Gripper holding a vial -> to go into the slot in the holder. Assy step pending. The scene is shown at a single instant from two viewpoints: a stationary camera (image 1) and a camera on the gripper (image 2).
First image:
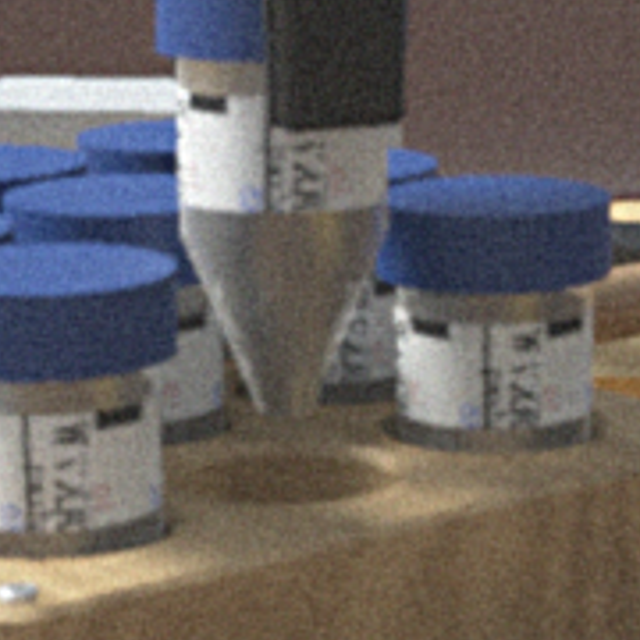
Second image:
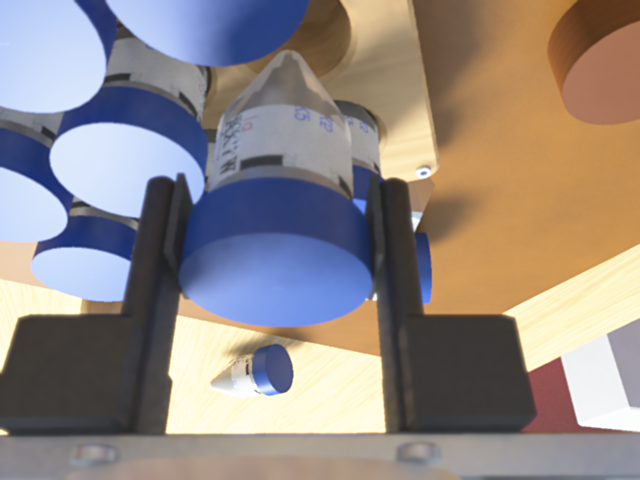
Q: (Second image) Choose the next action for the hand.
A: It's lined up and straight, so slide it straight in.
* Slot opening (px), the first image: (287, 471)
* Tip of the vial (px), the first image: (285, 411)
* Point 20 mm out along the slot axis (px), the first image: (284, 326)
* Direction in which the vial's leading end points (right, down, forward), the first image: [0.00, 0.97, 0.23]
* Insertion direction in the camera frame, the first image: [0.01, 0.97, 0.25]
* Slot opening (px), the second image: (289, 39)
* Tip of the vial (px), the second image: (289, 62)
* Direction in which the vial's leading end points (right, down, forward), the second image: [0.01, -0.83, 0.55]
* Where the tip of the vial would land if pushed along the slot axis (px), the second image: (289, 39)
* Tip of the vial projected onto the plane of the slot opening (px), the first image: (286, 471)
